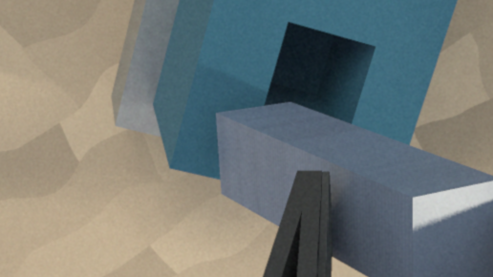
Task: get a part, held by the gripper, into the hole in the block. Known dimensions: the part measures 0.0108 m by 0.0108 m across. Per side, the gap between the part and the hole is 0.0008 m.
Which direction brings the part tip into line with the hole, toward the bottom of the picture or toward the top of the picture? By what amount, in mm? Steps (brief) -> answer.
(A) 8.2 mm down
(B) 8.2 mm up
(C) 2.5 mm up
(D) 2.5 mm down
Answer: Tip at [256, 147], hole at [319, 78]
Gap along the axis ≈ 2.1 mm
Pushed straight in, it lands at [253, 143]
Its miss has a component of 59.8 px toward the bottom of the picture
Scale that way ≈ 7.31 px/mm
Offset = 59.8 / 7.31 = 8.2 mm
Answer: B
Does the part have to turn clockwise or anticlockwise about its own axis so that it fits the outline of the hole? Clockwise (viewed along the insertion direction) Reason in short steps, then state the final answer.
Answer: Across its tip, its midline runs from [253, 107] to [258, 187]
Matched to the hole, that would run from [265, 107] to [247, 187]
So it's rolled about 18° anticlockwise
Answer: clockwise
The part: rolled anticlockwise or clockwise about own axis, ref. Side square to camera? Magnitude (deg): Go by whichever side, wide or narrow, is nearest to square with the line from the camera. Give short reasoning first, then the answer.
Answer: Across its tip, its midline runs from [253, 107] to [258, 187]
Square to the camera, that would run from [273, 110] to [239, 185]
So it's rolled about 31° anticlockwise
Answer: anticlockwise, 31°
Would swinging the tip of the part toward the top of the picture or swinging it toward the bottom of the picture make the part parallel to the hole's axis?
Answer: up
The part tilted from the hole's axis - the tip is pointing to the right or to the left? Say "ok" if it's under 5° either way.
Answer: left
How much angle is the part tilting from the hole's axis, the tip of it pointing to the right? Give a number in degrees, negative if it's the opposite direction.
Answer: -18
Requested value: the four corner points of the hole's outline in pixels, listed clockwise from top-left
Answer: [288, 21], [375, 46], [348, 133], [262, 111]
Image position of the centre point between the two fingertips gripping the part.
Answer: [410, 203]
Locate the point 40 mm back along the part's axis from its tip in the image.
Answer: [431, 228]
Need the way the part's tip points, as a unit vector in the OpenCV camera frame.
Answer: [-0.54, -0.28, 0.79]
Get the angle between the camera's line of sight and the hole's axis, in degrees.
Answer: 18°
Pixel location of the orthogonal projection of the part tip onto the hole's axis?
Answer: [322, 82]
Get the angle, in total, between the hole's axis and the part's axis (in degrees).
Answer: 18°
